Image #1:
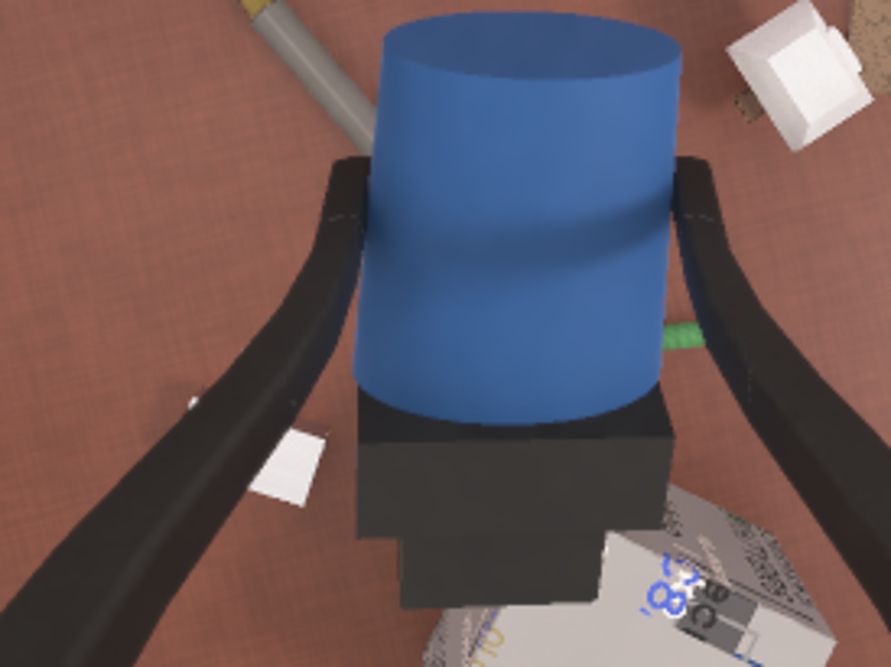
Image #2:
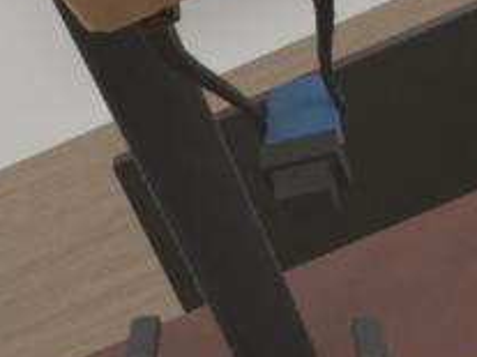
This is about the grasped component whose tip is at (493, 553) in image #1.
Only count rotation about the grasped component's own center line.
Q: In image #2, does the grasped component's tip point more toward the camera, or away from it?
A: toward

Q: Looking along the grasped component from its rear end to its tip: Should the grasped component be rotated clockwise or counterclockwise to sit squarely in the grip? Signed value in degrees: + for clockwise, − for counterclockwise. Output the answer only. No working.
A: +6

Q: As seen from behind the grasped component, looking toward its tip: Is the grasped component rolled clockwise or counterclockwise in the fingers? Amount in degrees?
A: counterclockwise, 6 degrees
